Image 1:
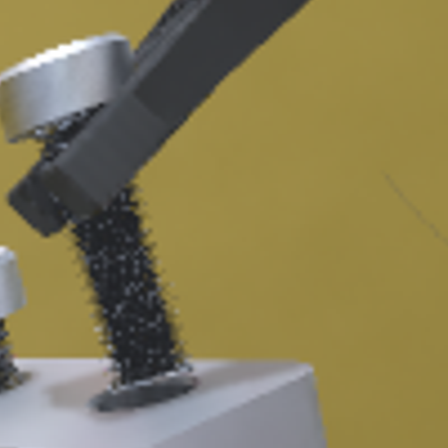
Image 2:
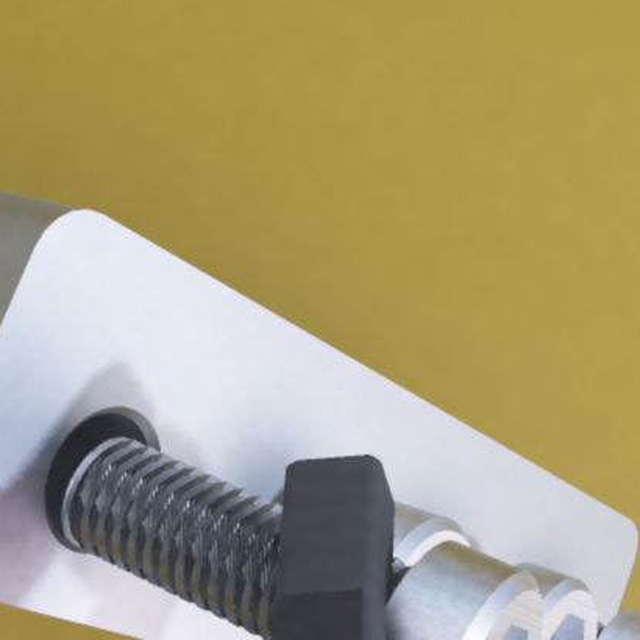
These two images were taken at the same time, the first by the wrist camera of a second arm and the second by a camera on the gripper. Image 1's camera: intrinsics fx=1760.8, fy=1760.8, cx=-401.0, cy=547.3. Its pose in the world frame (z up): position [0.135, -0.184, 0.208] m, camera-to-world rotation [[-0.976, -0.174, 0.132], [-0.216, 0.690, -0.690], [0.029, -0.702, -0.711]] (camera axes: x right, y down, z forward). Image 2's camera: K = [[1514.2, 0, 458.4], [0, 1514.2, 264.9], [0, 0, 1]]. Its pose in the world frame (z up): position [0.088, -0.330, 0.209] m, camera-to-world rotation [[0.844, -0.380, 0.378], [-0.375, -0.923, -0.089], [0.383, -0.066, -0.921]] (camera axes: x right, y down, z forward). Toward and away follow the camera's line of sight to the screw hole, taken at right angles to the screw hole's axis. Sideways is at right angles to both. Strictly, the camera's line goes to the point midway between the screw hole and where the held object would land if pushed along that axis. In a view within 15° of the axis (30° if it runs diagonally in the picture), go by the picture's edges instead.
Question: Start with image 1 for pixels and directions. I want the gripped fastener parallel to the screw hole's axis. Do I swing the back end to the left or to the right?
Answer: right

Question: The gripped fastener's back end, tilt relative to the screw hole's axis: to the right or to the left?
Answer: left
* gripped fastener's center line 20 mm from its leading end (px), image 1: x=102, y=210
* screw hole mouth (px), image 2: x=105, y=480
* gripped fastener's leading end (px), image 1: x=153, y=381
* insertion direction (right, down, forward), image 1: [0.28, 0.93, 0.25]

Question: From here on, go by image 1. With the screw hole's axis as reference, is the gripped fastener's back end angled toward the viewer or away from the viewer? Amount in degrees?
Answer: away, 11°

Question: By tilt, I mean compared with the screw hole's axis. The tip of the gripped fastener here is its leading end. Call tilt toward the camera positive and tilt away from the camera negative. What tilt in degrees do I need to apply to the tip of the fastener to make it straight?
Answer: -11°
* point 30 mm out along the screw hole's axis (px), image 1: x=87, y=130
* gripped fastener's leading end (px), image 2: x=100, y=490
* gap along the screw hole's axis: 1.0 mm
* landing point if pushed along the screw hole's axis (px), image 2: x=92, y=487
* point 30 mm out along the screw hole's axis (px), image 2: x=383, y=585
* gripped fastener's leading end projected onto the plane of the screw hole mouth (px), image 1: x=155, y=390
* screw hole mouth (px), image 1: x=142, y=393
